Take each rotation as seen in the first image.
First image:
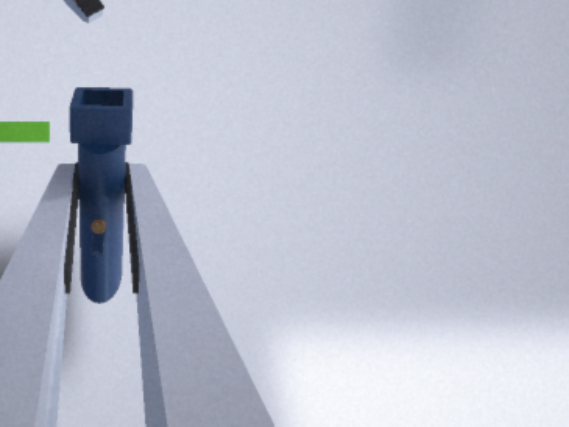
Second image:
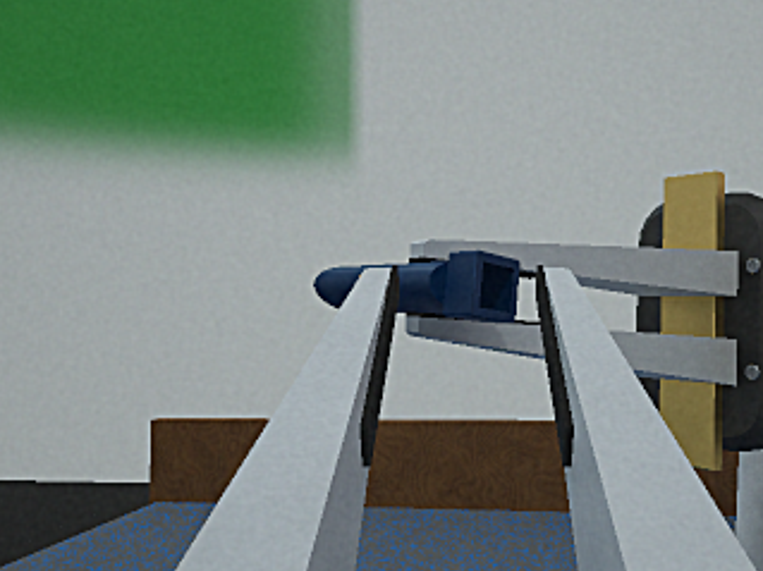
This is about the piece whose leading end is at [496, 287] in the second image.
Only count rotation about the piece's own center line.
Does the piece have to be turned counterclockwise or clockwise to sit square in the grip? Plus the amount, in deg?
3° counterclockwise

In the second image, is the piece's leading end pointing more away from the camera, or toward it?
Toward
